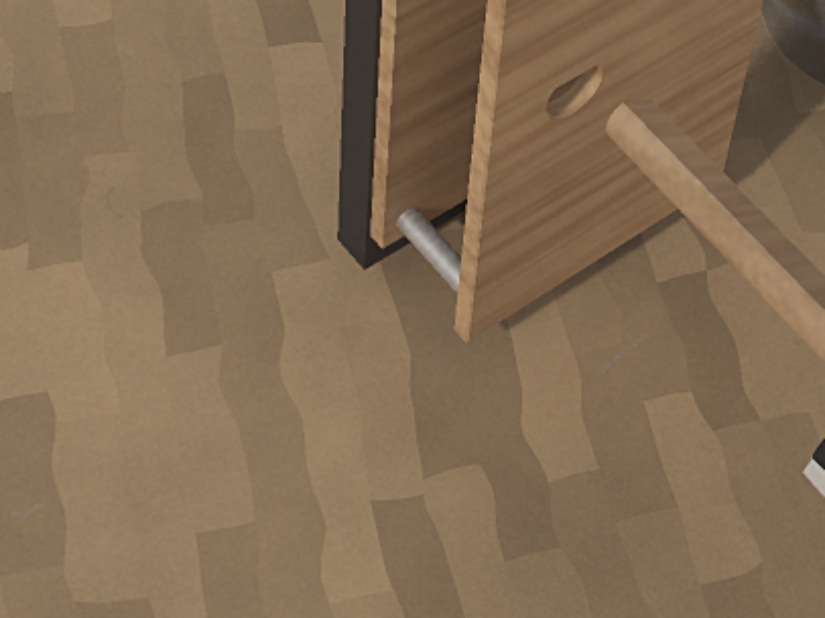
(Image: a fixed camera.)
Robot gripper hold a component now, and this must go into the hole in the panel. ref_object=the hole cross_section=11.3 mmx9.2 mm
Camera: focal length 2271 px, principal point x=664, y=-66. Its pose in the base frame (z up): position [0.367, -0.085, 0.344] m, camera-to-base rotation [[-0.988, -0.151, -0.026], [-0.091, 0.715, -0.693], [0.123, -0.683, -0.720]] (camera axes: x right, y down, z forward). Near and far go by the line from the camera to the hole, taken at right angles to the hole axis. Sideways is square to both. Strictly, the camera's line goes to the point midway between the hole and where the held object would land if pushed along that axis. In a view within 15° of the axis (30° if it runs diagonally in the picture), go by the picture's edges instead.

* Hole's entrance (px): x=574, y=91
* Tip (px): x=629, y=113
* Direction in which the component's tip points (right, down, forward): [-0.63, -0.61, 0.47]
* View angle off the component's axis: 64°
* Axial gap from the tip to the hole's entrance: 10.0 mm
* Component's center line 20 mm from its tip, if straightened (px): x=708, y=192
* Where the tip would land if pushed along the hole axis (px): x=590, y=75
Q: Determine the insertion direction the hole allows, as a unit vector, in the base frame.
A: [0.72, -0.69, 0.00]
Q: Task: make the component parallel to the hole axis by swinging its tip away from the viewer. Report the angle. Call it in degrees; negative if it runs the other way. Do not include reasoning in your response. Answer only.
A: -1
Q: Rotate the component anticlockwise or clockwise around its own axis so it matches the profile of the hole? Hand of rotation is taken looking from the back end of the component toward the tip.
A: Anticlockwise
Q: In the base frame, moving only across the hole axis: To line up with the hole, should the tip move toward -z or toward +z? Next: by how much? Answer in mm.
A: -z, 1.9 mm
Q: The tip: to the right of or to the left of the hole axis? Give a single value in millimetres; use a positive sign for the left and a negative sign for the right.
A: -3.8
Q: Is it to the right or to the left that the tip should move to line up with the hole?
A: Left
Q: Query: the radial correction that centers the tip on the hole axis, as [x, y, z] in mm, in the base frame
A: [2.3, 2.4, -1.9]
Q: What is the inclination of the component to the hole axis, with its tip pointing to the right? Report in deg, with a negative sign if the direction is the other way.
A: +1
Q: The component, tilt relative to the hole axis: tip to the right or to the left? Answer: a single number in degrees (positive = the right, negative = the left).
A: +1
